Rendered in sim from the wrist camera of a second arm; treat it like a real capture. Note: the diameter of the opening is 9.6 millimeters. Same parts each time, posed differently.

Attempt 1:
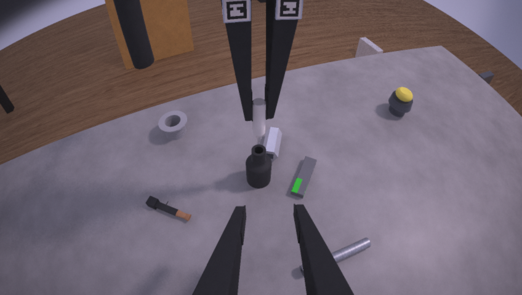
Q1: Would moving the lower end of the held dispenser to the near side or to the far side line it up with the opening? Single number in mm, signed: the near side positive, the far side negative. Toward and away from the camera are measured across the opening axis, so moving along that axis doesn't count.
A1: 0.0
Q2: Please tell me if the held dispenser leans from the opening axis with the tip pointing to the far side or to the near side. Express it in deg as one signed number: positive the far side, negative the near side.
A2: 0
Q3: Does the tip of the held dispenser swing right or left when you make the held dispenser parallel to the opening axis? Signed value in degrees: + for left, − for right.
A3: 0
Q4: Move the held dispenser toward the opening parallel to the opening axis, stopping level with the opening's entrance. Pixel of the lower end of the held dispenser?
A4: (258, 150)

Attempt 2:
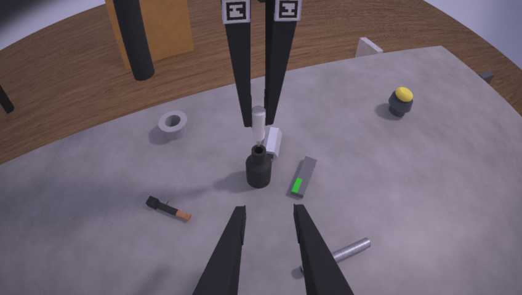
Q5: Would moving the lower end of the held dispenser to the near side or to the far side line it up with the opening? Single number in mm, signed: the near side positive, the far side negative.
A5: -2.0
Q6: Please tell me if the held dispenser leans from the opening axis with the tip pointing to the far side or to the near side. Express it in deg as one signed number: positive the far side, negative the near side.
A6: 6
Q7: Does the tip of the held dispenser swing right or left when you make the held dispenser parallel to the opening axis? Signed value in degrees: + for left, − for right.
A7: 0
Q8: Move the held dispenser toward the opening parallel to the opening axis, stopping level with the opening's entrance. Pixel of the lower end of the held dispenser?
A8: (258, 151)

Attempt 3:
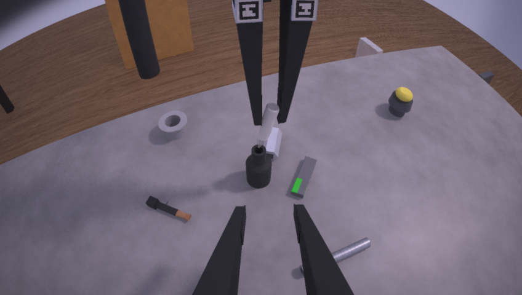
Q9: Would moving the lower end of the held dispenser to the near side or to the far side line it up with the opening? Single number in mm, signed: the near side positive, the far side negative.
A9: -4.9
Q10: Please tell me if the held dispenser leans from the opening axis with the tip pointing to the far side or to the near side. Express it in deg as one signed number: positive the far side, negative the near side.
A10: -2
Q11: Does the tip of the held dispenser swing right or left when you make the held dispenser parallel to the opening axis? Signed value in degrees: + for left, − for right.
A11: -13
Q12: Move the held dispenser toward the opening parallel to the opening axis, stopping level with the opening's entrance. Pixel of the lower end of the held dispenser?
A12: (258, 153)

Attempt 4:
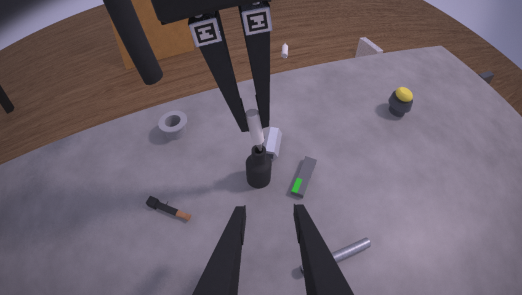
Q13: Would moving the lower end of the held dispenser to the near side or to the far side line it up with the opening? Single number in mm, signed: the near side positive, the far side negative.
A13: -2.9
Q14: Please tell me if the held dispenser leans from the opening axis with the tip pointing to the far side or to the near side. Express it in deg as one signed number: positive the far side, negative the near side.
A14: 1
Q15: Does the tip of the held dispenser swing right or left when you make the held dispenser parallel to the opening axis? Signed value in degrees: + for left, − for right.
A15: 9
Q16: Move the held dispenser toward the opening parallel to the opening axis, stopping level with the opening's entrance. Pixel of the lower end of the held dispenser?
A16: (260, 152)

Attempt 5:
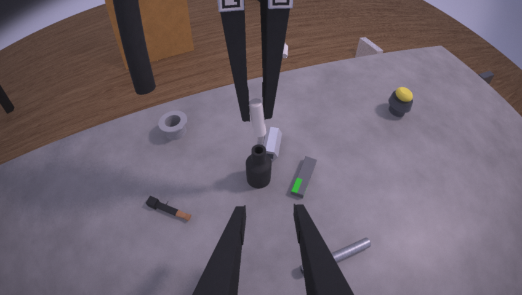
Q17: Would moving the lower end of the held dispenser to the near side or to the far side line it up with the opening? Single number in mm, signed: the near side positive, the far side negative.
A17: -1.8
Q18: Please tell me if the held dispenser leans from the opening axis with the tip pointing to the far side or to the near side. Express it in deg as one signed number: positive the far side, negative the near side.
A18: -2
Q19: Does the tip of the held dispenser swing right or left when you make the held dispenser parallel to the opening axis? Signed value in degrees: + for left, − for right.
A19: 7
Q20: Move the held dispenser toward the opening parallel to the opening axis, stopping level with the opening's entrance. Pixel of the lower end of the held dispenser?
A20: (261, 151)

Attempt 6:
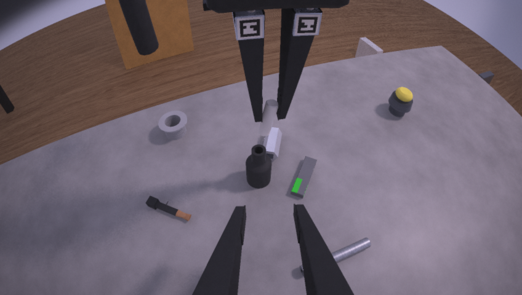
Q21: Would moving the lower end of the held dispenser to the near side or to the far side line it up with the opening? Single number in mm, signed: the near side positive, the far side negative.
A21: 4.2
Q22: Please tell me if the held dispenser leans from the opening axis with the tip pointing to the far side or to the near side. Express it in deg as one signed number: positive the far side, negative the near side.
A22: -2
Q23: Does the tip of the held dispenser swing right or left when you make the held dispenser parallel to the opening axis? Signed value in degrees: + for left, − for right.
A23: -11
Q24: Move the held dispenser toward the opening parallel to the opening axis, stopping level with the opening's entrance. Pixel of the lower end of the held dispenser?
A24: (260, 146)
